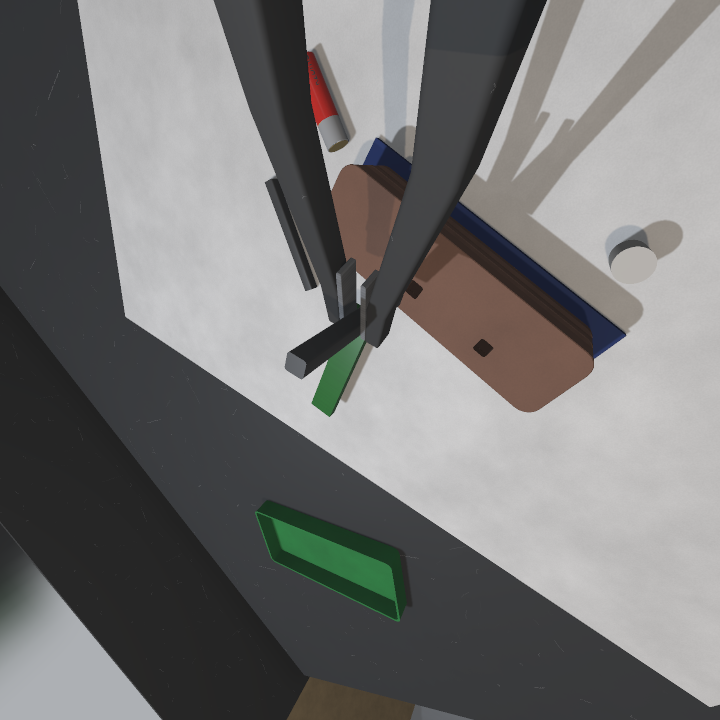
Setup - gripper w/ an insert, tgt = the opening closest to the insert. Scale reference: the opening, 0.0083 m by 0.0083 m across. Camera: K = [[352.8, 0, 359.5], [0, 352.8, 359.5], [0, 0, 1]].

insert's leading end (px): (394, 296)
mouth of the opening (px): (413, 289)
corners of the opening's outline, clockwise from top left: (412, 279), (423, 288), (415, 299), (404, 290)
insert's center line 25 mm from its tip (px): (372, 312)
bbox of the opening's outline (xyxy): [404, 279, 423, 299]
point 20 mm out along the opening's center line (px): (399, 299)
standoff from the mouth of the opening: 20 mm
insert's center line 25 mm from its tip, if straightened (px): (372, 311)
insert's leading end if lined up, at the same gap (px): (399, 299)
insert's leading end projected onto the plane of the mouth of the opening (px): (409, 287)
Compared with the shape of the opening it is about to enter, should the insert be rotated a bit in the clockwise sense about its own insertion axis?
Yes
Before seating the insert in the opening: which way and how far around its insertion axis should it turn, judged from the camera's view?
clockwise 14°
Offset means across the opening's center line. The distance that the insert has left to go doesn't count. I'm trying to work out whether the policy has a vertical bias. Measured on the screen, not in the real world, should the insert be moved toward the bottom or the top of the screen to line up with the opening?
Bottom
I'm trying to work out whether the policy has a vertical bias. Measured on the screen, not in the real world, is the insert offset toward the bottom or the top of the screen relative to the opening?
Top
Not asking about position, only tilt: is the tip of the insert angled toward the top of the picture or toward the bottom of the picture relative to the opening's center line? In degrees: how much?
0°
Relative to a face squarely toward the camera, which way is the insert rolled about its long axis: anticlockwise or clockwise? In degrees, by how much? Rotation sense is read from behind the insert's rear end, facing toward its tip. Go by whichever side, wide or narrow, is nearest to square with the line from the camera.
32° anticlockwise
